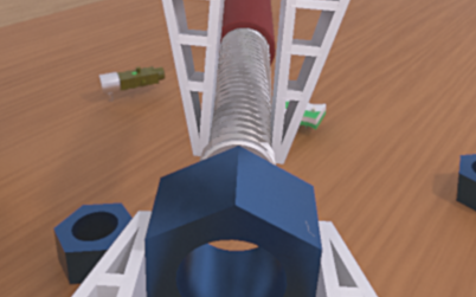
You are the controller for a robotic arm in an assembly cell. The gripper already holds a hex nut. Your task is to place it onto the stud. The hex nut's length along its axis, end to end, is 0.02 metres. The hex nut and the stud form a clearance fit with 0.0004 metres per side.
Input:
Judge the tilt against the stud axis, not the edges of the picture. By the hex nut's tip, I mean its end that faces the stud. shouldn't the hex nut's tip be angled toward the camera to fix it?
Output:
no

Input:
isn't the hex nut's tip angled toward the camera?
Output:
yes

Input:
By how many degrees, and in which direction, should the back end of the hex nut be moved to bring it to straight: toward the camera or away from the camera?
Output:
3.7°, toward the camera

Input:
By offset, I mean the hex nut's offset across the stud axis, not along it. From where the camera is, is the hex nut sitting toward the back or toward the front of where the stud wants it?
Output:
front
